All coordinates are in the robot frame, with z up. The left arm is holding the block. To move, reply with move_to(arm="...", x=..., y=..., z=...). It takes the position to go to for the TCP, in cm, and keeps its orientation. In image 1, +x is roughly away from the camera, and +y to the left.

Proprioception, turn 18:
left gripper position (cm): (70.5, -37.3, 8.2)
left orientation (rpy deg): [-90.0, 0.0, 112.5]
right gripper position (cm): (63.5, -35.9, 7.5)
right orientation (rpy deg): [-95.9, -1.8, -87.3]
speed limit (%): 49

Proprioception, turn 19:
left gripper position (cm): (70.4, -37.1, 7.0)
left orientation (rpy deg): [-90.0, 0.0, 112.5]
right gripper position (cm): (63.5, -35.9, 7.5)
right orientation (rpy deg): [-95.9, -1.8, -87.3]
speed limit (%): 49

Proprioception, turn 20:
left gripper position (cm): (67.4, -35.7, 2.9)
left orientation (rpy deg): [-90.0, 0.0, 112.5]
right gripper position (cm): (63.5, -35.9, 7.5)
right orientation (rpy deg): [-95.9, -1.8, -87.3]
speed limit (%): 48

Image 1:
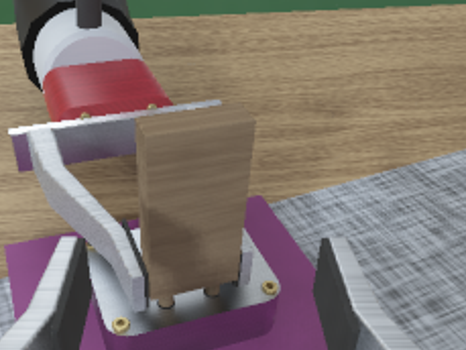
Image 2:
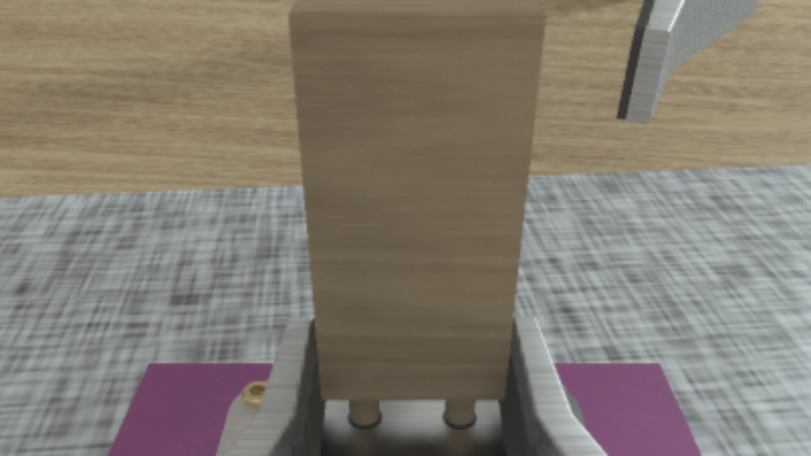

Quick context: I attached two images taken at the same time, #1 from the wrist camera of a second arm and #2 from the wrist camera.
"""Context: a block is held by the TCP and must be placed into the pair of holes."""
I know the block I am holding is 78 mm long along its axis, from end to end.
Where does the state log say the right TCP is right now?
(63.5, -35.9, 7.5)
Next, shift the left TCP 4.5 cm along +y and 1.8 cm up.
move_to(arm="left", x=67.4, y=-31.2, z=4.7)
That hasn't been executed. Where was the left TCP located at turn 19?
(70.4, -37.1, 7.0)
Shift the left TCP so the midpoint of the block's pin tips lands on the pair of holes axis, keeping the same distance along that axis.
move_to(arm="left", x=67.4, y=-35.7, z=2.9)
